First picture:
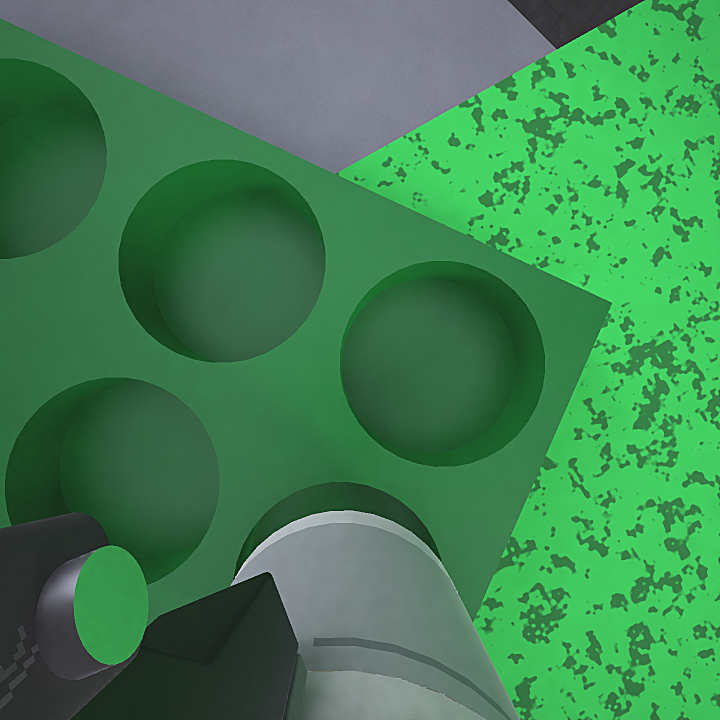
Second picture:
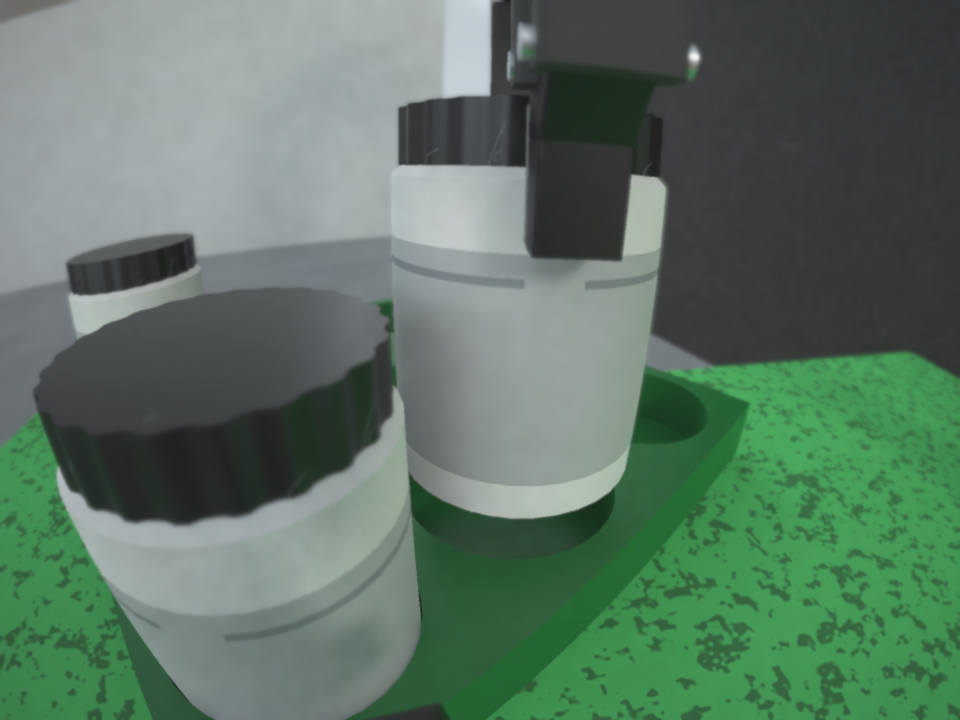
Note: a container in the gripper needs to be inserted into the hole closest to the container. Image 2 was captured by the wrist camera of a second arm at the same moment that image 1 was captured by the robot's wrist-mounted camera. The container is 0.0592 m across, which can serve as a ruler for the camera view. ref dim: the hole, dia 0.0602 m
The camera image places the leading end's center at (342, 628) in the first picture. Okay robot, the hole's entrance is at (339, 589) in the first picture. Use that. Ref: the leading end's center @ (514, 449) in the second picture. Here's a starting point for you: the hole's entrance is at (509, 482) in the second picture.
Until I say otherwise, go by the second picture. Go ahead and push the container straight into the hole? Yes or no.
No. Shift the container 0.5 mm to the left and 2.8 mm further from the camera. Then slide it straight in.
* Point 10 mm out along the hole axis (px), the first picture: (338, 609)
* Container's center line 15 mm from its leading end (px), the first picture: (341, 672)
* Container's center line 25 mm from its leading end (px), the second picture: (519, 362)
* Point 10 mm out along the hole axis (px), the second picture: (511, 454)
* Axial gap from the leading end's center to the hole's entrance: 13.5 mm
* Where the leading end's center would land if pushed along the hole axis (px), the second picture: (511, 489)
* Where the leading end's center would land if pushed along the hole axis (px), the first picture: (343, 598)
